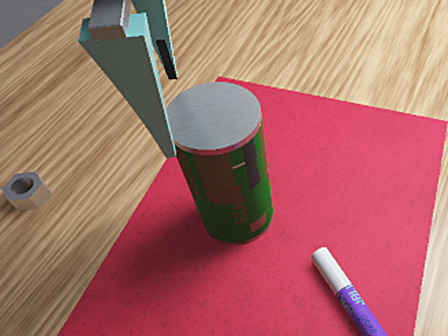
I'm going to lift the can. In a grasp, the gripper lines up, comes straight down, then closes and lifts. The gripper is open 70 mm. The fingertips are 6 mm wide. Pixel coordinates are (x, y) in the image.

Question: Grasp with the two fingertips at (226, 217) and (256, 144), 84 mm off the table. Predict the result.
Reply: A finger hits the can on the way in.
